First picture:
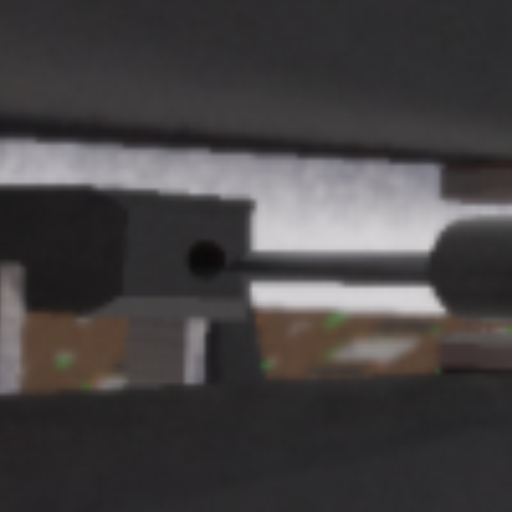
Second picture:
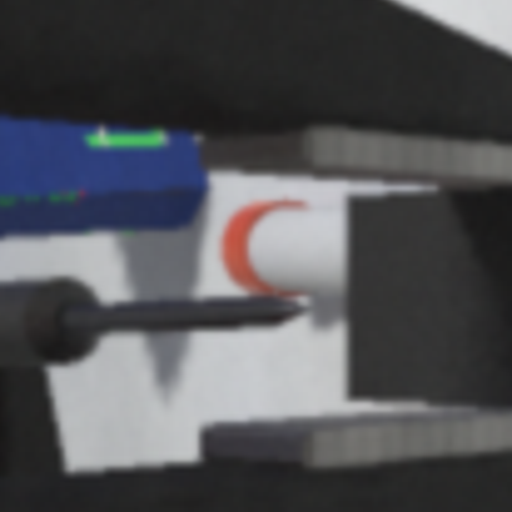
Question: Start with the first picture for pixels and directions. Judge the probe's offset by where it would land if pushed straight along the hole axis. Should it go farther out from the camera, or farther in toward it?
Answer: Farther out from the camera, 3.0 mm.
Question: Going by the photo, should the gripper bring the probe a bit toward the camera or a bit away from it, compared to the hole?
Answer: A bit away from the camera, 3.0 mm.
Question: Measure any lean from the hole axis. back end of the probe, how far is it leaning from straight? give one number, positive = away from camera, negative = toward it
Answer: -2°
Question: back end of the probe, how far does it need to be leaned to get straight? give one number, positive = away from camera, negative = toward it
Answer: +2°
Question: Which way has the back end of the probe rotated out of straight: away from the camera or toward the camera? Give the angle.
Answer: Toward the camera, 2°
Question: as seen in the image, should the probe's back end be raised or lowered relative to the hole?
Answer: it should be lowered.
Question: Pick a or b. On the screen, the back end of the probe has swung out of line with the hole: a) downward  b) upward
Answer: b
